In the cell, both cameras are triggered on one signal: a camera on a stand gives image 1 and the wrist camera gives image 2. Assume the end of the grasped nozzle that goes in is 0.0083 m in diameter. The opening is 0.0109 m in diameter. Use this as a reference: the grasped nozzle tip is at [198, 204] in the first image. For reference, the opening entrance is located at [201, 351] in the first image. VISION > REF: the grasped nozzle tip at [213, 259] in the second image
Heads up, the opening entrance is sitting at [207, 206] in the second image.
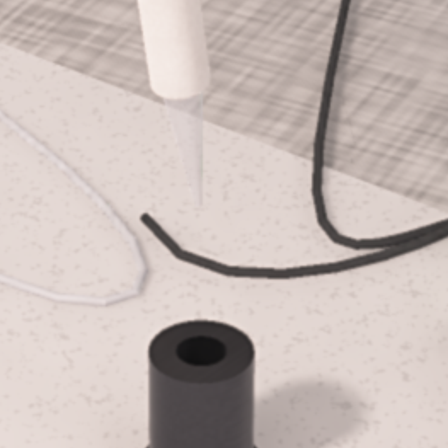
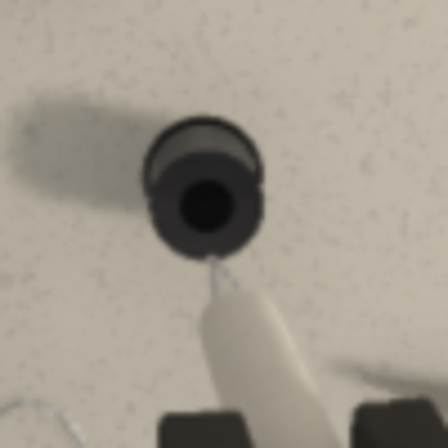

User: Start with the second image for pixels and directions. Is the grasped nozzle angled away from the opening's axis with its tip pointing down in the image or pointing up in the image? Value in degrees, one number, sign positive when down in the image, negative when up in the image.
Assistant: -4
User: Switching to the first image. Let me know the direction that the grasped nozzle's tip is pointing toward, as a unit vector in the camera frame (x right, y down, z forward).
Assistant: [0.12, 0.85, 0.51]
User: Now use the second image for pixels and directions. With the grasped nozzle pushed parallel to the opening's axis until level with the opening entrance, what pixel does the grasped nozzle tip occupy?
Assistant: [206, 209]
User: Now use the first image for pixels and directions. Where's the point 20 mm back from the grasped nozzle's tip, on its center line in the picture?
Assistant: [187, 123]
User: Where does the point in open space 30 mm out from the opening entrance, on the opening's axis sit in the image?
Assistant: [201, 232]
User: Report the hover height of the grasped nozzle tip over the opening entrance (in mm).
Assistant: 36.6
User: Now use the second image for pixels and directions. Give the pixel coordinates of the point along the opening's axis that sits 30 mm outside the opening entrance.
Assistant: [212, 245]
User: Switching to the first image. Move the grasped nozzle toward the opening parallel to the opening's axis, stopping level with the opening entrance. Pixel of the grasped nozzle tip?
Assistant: [198, 349]
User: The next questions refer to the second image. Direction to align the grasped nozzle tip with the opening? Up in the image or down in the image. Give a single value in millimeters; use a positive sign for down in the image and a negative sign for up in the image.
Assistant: -0.7
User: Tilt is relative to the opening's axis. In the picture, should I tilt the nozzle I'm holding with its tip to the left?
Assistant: No
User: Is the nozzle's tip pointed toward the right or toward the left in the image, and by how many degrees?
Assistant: Toward the left, 5°
